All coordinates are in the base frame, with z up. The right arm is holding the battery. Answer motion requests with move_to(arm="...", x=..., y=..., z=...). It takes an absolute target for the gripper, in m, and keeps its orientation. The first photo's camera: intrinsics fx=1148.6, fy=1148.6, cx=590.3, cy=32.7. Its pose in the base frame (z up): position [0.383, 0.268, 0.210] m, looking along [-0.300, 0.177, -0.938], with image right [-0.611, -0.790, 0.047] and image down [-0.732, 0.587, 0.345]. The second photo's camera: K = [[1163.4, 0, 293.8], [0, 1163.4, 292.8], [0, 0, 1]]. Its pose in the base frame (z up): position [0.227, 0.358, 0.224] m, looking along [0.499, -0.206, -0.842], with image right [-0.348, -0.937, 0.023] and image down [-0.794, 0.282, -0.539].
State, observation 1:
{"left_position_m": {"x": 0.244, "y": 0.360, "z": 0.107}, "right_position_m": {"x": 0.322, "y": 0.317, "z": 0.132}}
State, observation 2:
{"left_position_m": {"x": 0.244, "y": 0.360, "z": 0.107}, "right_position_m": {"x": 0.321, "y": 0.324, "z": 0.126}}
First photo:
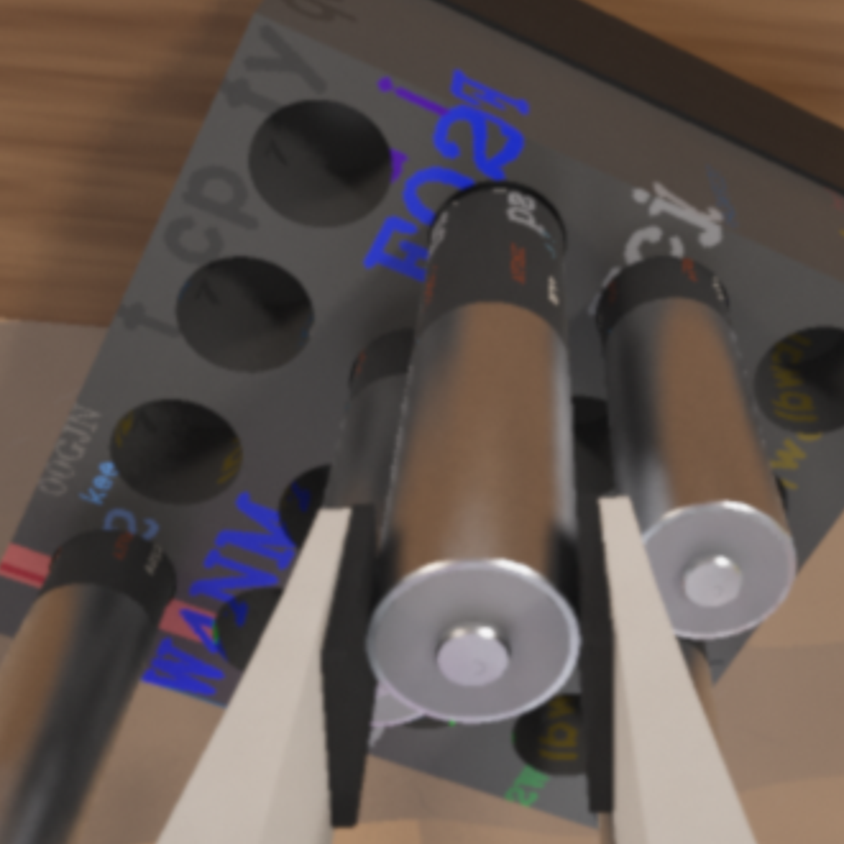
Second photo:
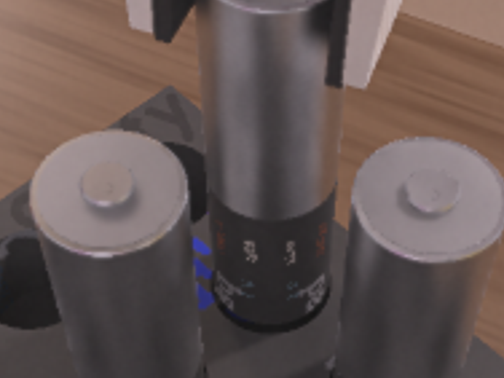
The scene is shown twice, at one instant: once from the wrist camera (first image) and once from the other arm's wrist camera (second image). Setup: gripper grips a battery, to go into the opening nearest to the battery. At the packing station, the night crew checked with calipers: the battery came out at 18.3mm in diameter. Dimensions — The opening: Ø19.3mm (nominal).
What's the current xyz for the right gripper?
{"x": 0.321, "y": 0.324, "z": 0.126}
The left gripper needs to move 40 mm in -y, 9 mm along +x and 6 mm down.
move_to(arm="left", x=0.253, y=0.320, z=0.101)
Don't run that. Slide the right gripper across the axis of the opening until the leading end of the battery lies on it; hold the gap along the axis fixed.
move_to(arm="right", x=0.321, y=0.324, z=0.126)
